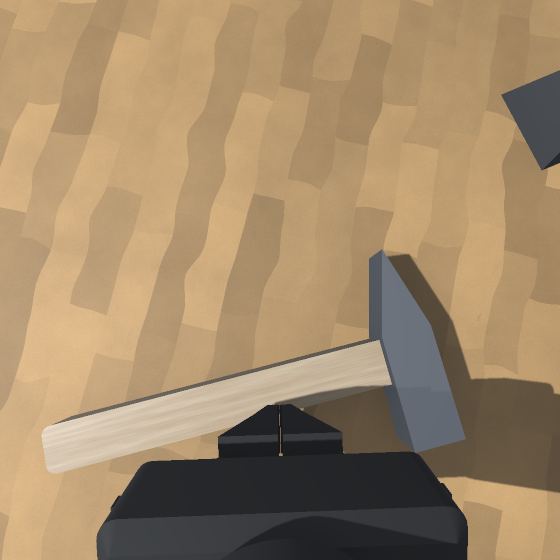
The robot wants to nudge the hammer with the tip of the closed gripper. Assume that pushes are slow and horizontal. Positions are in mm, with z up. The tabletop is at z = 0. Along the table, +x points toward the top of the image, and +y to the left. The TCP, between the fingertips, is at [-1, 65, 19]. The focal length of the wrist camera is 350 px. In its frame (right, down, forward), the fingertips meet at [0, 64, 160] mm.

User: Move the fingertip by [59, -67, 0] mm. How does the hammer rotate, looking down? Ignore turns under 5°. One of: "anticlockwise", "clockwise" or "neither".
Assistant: clockwise

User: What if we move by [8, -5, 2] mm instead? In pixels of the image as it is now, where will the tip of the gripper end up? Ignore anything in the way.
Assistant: [291, 402]

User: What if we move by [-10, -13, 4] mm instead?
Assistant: [308, 445]
